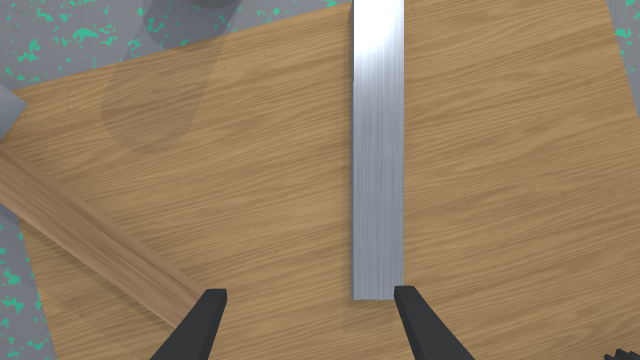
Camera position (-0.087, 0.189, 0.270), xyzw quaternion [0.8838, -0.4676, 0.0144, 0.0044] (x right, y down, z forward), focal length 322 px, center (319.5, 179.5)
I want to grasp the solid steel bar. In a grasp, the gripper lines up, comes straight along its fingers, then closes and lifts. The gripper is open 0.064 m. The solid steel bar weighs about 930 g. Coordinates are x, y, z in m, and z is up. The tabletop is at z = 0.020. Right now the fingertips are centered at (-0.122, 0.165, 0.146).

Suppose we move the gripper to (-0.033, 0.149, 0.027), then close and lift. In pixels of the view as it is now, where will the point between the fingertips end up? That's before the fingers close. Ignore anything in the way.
(393, 152)

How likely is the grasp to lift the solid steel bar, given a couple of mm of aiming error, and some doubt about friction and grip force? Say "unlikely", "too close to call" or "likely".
too close to call
